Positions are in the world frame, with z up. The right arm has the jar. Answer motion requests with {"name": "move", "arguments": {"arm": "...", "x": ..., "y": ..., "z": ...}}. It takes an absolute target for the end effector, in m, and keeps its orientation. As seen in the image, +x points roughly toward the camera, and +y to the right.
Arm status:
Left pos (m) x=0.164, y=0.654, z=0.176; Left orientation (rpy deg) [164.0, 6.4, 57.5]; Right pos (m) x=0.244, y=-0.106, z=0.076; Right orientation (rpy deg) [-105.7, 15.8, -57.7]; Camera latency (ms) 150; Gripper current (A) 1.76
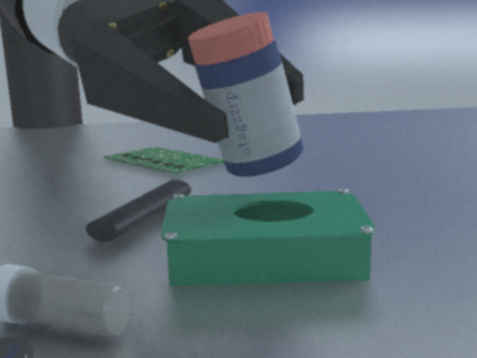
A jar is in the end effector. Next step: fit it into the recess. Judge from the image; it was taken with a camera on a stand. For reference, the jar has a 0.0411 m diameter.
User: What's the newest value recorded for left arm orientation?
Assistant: [164.0, 6.4, 57.5]
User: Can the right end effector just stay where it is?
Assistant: {"name": "move", "arguments": {"arm": "right", "x": 0.244, "y": -0.106, "z": 0.076}}
